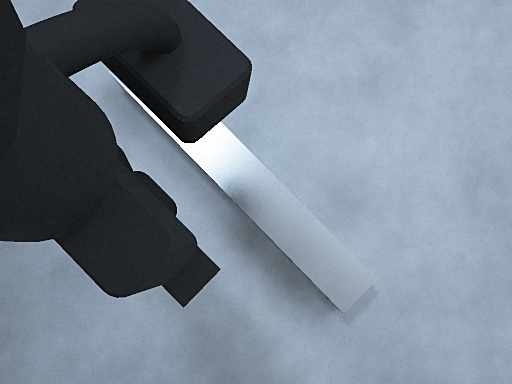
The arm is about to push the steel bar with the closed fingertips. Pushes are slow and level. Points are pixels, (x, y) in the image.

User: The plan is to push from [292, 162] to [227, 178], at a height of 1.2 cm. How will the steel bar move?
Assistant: It slides along with almost no turn.
